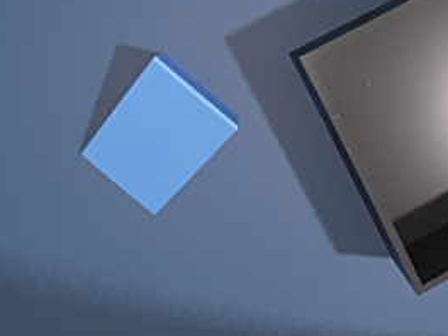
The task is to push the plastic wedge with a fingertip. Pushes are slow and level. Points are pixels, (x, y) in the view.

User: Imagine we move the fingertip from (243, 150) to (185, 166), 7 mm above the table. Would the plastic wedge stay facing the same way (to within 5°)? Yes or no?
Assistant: No
